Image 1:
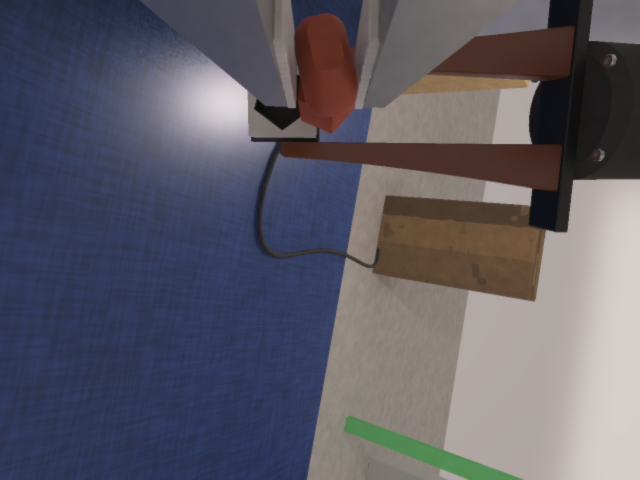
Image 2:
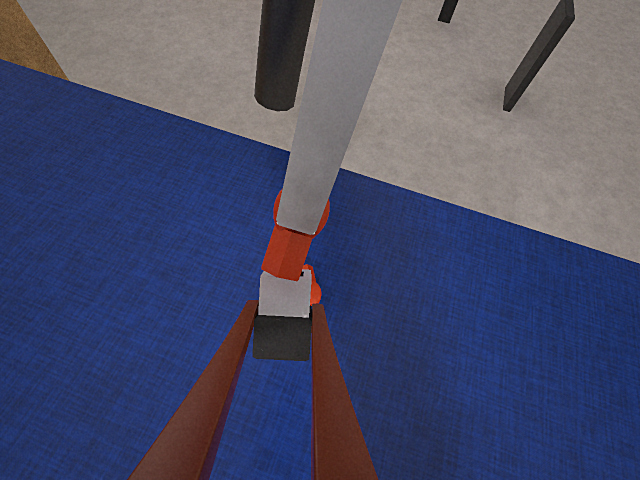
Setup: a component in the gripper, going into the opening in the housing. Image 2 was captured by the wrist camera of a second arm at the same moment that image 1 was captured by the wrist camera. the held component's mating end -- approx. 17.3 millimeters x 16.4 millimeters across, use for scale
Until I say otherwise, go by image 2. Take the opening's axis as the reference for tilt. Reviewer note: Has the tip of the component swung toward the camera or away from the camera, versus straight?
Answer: The tip has swung 2° toward the camera.
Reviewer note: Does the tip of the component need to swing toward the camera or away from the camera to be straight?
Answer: The tip needs to swing 2° away from the camera.
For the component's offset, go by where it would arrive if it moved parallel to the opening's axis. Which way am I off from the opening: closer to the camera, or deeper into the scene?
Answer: Closer to the camera.
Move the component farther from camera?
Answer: Yes
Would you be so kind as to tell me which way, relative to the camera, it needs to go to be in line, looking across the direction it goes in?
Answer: Away from the camera
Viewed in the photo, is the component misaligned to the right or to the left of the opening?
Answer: Left
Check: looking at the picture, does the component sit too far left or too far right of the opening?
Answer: Too far left
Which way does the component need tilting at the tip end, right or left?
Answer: Right
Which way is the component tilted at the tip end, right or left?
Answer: Left
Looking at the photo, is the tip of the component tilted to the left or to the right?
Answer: To the left.
